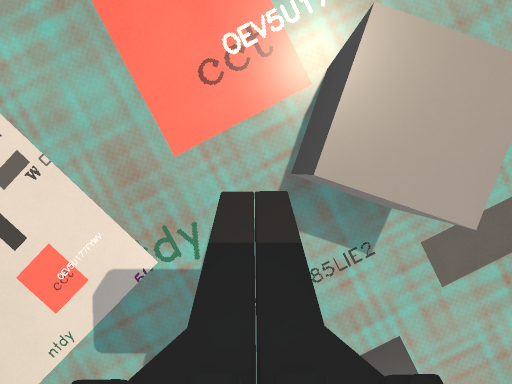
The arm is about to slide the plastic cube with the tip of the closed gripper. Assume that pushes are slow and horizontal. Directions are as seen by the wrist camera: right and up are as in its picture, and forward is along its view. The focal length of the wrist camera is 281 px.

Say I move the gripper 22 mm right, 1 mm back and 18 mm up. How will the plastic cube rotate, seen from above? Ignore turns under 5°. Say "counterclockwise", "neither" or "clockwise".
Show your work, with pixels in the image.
The push goes from [254, 223] to [334, 158].
In the image, it goes mostly right.
The center of mass is at [385, 131]. Projected to the push's height, it's at [407, 125].
The push's line passes above the center of mass.
Pushing right, above the center of mass, turns it clockwise.
Answer: clockwise

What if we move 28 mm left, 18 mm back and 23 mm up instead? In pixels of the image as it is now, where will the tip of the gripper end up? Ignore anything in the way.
[128, 129]

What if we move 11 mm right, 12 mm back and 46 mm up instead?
[301, 38]

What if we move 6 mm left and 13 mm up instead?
[232, 179]

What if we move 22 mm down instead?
[254, 299]
